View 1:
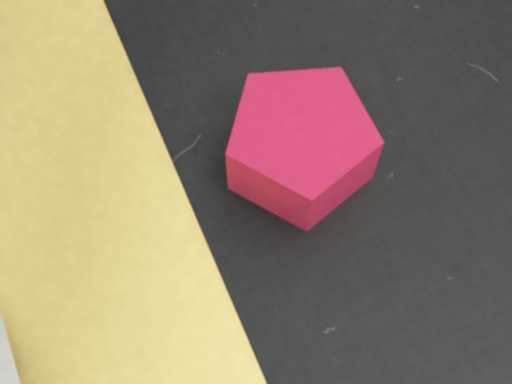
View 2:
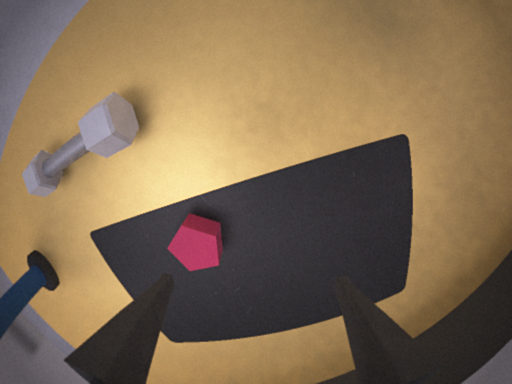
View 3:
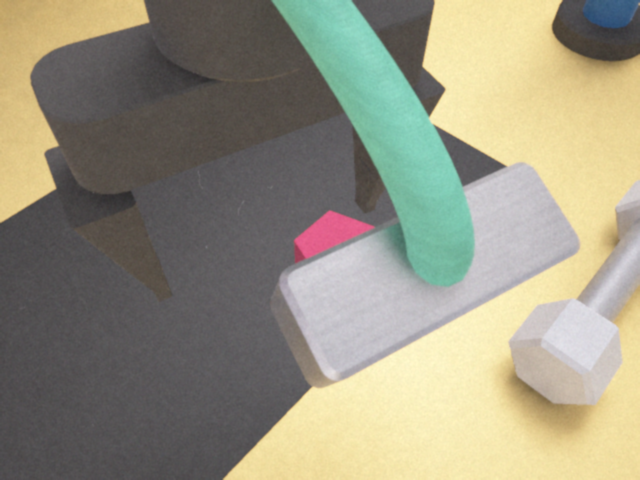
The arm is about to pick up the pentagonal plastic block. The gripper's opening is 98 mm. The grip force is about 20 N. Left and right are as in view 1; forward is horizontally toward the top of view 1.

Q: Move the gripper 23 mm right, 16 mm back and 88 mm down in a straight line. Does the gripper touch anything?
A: Yes.
